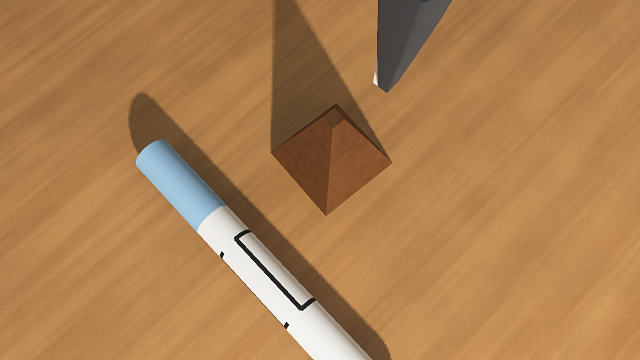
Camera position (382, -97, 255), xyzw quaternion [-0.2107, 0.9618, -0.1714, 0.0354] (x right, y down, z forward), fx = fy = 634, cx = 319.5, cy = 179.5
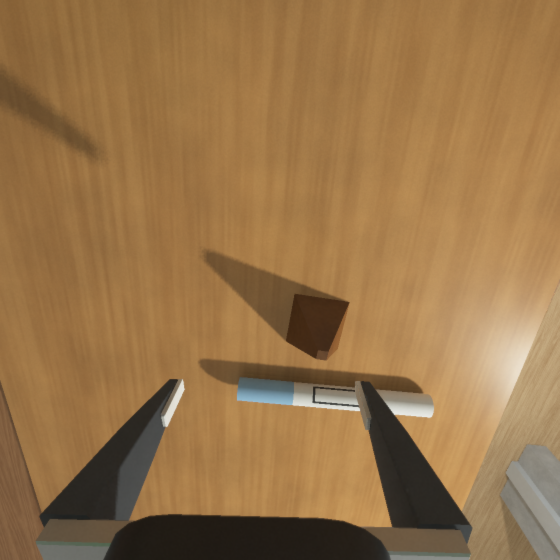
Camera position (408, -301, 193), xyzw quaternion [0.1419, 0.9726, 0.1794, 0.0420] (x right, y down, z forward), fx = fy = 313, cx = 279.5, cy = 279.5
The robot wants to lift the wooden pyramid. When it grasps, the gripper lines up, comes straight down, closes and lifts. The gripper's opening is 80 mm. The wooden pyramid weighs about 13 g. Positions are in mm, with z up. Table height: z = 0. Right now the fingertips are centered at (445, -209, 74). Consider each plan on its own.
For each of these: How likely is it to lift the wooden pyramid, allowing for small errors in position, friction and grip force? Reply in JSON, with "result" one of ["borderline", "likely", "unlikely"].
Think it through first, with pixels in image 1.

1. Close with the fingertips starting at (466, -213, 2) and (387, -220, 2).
Open fingertips: (255, 80) and (425, 133)
Their height above the table: 2 mm
Way in: clear.
The fingers overlap it by 7 mm from their tips.
They meet a corner or a slope.
That's too steep for friction to hold.
Answer: {"result": "unlikely"}

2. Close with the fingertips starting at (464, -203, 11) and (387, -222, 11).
Open fingertips: (246, 90) and (430, 120)
Their height above the table: 11 mm
Way in: clear.
The fingers overlap it by 6 mm from their tips.
They meet a corner or a slope.
That's too steep for friction to hold.
Answer: {"result": "unlikely"}
